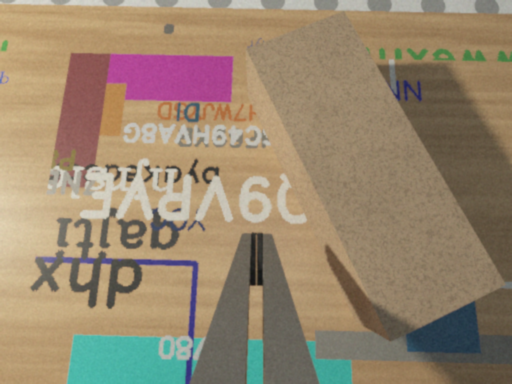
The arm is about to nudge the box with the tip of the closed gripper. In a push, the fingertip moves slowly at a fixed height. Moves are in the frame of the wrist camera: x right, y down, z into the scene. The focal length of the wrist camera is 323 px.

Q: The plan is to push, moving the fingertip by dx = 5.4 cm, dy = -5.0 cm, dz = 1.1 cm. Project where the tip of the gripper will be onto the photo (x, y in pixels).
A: [375, 126]

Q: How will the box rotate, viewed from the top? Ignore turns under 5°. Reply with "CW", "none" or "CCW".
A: CW
